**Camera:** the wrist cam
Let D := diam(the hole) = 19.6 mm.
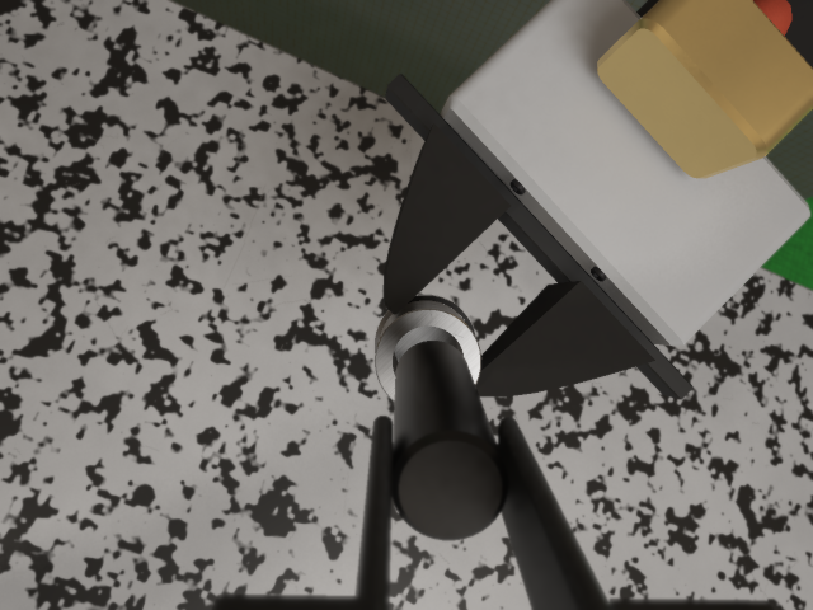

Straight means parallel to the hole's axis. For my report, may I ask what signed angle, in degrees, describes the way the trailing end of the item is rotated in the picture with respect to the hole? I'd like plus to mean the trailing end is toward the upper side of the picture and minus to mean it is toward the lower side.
-5°
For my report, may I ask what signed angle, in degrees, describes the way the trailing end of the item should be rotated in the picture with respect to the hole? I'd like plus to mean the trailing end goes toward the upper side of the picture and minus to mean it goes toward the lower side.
+5°
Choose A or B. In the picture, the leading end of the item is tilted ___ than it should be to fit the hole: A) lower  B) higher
B
